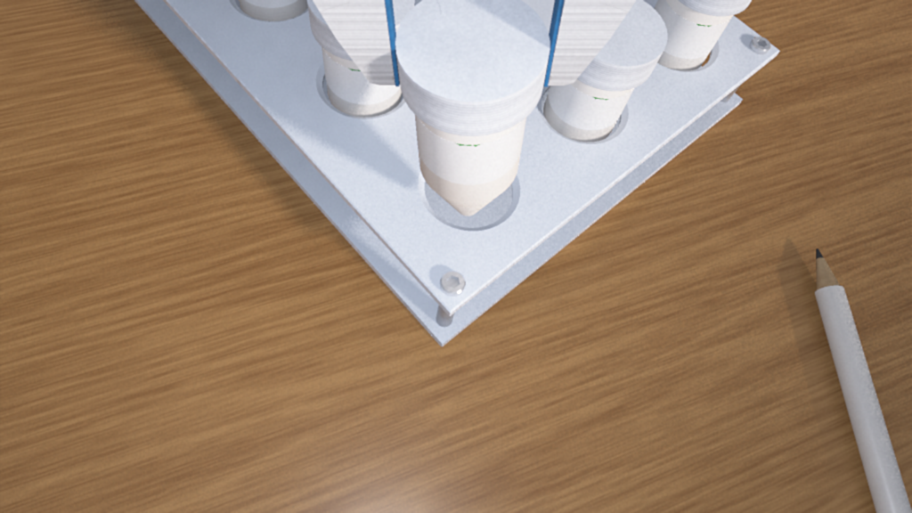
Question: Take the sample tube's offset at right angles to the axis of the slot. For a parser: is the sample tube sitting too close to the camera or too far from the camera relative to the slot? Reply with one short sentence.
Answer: It is too close to the camera.
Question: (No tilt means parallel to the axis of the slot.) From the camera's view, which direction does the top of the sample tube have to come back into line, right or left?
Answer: Right
